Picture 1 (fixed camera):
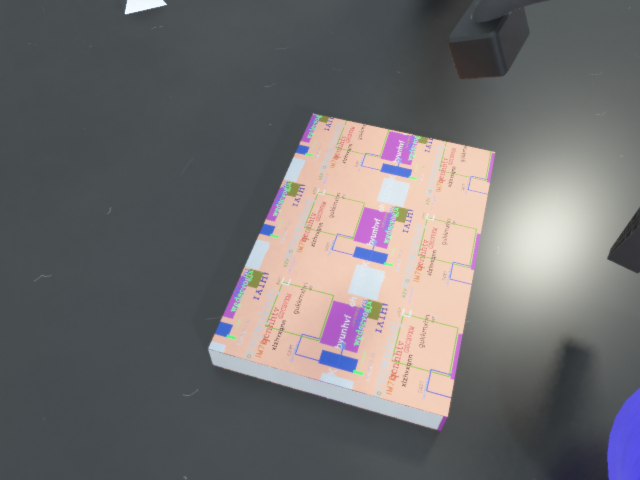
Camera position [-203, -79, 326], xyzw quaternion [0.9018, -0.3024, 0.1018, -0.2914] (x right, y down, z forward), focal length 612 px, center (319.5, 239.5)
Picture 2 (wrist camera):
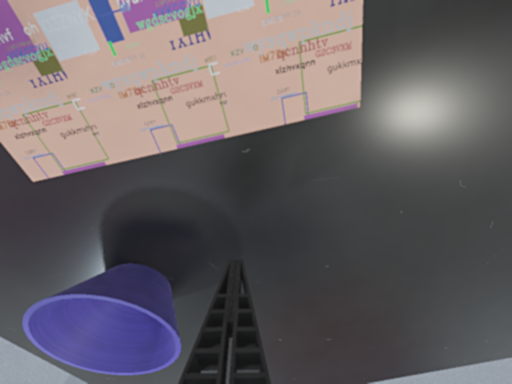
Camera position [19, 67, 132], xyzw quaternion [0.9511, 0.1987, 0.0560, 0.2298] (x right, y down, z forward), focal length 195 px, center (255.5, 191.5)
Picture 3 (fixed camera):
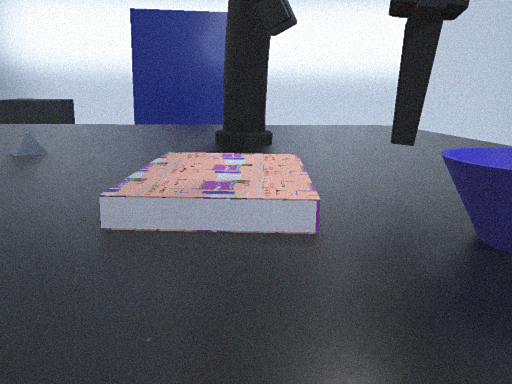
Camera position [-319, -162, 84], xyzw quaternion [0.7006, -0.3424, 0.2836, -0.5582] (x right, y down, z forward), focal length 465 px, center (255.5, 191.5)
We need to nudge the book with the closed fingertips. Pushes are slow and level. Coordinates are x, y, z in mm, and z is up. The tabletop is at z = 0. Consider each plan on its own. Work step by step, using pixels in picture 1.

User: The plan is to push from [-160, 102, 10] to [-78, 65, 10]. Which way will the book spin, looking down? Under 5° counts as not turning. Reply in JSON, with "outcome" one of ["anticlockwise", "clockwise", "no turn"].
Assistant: Center of mass: [367, 248]
Path: [186, 322] to [336, 293]
Looking along the push, its line passes 27 mm right of the center of mass.
Pushing on the right turns it counterclockwise.
Answer: {"outcome": "anticlockwise"}

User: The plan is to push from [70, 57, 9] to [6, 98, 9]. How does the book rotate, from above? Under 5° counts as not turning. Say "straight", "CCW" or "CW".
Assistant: Center of mass: [367, 248]
Path: [516, 188] to [404, 195]
Looking along the push, its line passes 42 mm right of the center of mass.
Pushing on the right turns it counterclockwise.
Answer: CCW

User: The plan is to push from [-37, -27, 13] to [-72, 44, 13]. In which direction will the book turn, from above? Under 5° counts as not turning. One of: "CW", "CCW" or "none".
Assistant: Center of mass: [367, 248]
Path: [498, 365] to [368, 308]
Looking along the push, its line passes 41 mm left of the center of mass.
Pushing on the left turns it clockwise.
Answer: CW
